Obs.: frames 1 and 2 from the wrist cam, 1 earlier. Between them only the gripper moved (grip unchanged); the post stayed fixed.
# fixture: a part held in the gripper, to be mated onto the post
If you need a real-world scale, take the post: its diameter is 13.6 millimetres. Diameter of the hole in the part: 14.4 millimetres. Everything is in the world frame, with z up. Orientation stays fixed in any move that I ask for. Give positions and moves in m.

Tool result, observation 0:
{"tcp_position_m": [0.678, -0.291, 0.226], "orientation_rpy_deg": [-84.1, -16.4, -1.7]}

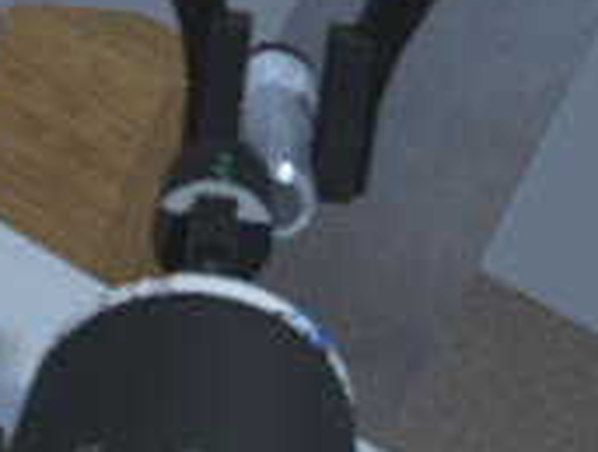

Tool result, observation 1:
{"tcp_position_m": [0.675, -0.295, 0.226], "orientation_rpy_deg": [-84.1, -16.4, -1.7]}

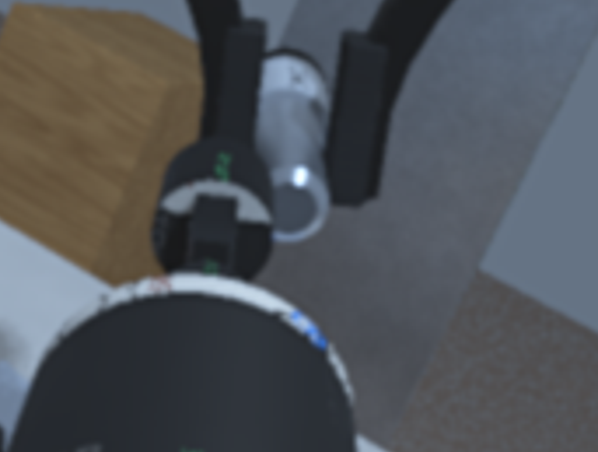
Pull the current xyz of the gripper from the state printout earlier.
[0.675, -0.295, 0.226]

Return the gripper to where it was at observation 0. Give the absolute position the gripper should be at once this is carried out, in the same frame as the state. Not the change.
[0.678, -0.291, 0.226]
